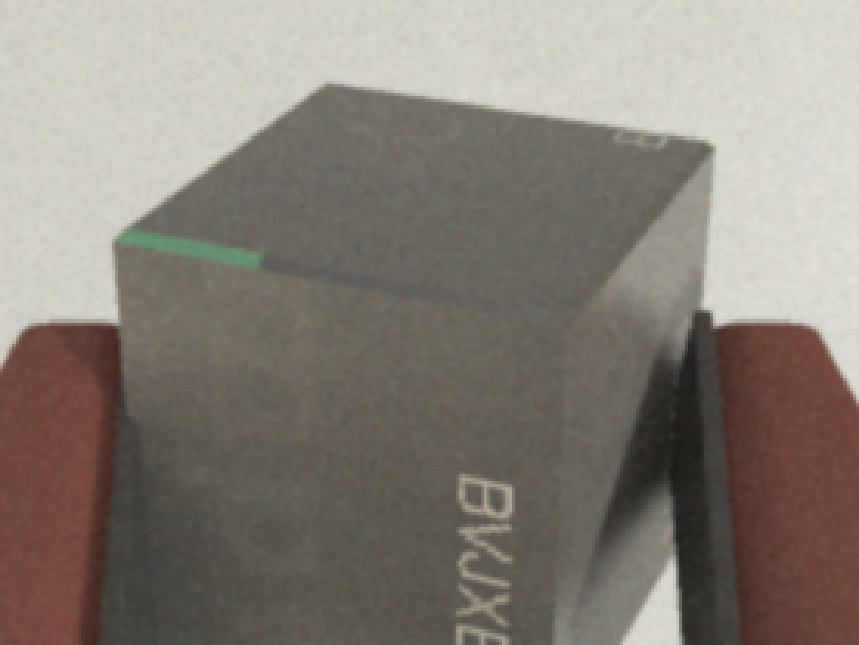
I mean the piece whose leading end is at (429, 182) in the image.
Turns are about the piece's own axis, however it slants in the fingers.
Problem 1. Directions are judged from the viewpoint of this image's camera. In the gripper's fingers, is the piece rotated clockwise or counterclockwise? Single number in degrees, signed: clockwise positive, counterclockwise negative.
24
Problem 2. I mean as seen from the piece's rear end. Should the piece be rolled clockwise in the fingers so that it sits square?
yes
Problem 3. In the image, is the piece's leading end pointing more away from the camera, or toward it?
toward
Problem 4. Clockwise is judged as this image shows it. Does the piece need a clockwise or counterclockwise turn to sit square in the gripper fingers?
counterclockwise
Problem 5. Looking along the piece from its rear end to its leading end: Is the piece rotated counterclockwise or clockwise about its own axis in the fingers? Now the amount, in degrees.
24° counterclockwise
